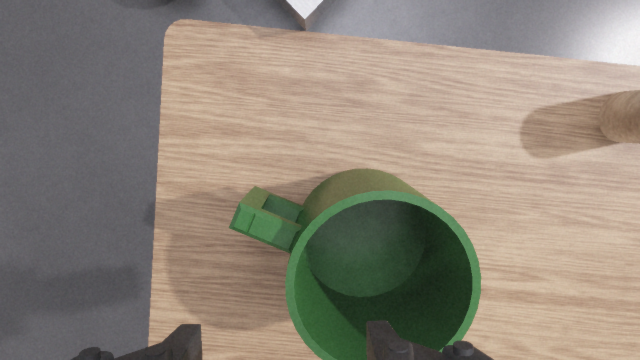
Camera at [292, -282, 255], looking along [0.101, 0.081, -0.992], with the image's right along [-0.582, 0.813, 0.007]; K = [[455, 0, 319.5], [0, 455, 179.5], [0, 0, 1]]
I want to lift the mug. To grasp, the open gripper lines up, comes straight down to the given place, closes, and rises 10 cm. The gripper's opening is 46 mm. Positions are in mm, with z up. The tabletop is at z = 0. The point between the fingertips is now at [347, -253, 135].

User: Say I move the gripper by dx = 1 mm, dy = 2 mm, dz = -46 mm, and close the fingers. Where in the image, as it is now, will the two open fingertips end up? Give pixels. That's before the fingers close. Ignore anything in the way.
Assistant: [234, 289] and [355, 287]

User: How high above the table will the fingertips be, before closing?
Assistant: 88 mm

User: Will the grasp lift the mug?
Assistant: No.
